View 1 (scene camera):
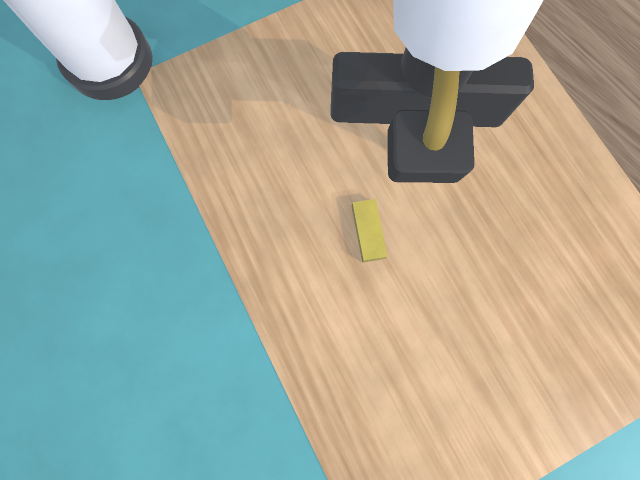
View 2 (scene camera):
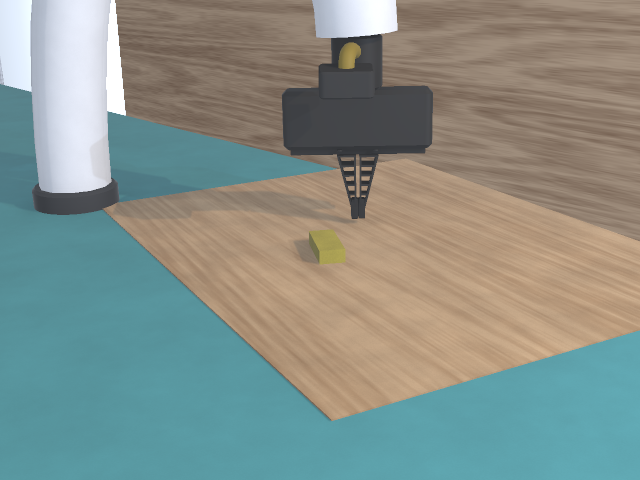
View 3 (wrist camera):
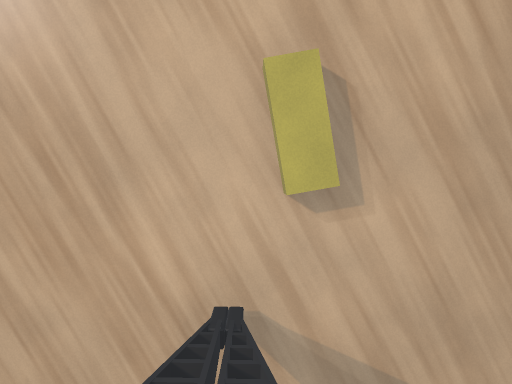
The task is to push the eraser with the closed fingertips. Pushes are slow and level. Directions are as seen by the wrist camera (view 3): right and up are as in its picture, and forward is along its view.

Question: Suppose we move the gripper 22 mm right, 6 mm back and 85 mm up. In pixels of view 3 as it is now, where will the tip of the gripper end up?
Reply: (277, 121)

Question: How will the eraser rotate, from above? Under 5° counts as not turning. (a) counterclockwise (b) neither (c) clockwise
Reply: b
